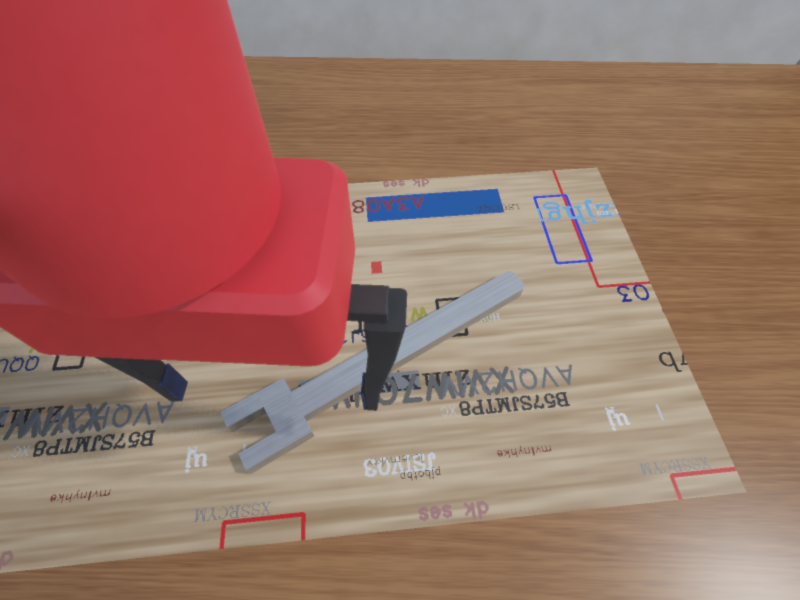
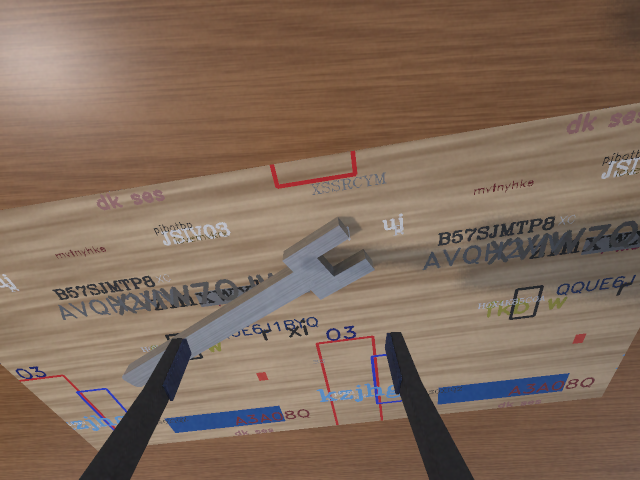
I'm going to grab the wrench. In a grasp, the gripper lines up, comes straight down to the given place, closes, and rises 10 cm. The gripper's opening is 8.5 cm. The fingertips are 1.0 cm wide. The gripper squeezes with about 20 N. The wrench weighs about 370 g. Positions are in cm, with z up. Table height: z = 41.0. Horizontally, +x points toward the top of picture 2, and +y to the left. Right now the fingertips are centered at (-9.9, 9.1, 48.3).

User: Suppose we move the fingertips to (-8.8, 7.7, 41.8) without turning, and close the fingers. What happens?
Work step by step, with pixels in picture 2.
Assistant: Open fingertips: (245, 242) and (389, 238)
Their height above the table: 0.8 cm
Way in: clear.
The fingers overlap it by 0.3 cm from their tips.
Width at the pads: 2.9 cm
Once gripped, the pads press on it about 5° from head-on.
Weight: about 370 g
Center of mass: (238, 314), 8.5 cm horizontally from the middle of where it's gripped
That's more twist than the pads can resist.
Answer: It swings in the fingers, since they grip too far from its center of mass.
